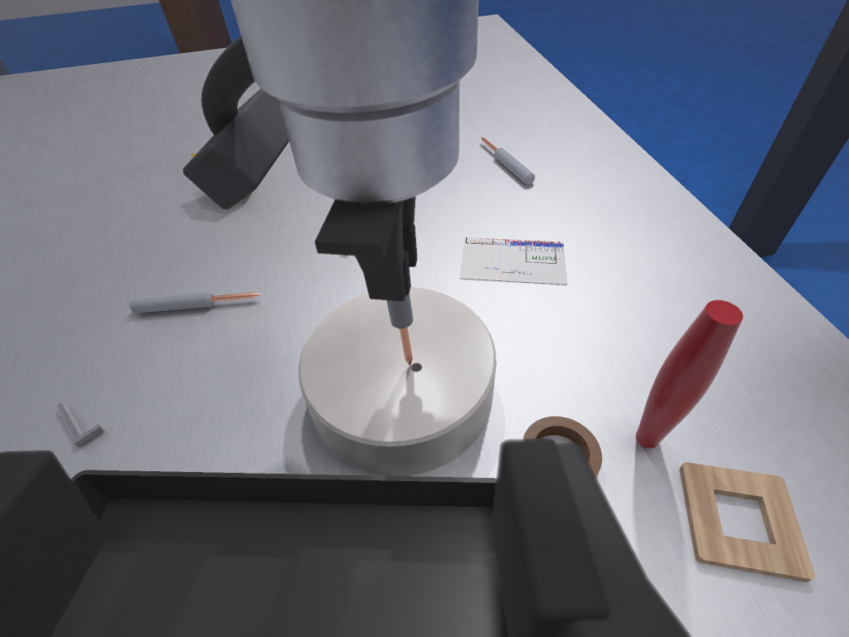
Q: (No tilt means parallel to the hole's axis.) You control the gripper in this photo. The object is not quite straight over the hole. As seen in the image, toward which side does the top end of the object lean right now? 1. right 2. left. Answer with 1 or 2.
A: 2
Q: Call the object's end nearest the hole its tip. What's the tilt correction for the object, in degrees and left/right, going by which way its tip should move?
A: 2° left
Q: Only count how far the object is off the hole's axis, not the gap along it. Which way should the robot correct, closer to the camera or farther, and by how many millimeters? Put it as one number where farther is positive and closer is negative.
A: -1.6 mm
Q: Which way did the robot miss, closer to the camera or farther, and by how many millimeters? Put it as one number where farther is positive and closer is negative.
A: +1.6 mm
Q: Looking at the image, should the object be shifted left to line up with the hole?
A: No
